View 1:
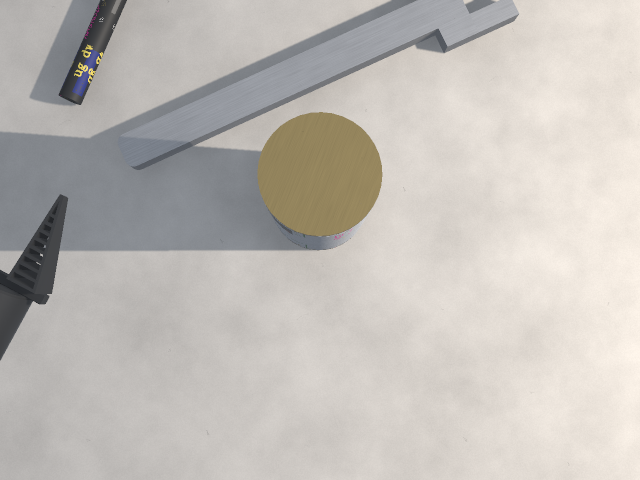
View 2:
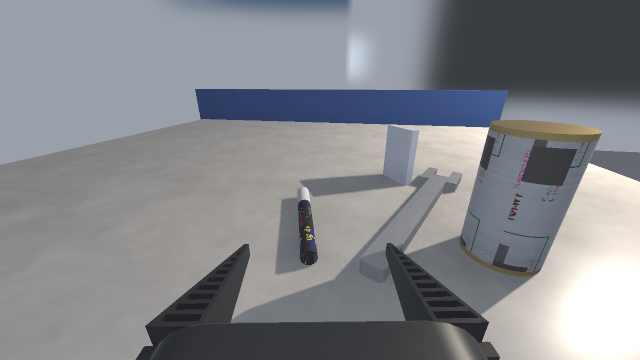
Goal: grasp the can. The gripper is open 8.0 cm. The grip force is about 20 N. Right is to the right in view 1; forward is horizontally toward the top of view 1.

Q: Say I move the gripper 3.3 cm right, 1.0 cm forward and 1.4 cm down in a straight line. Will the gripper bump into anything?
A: No.
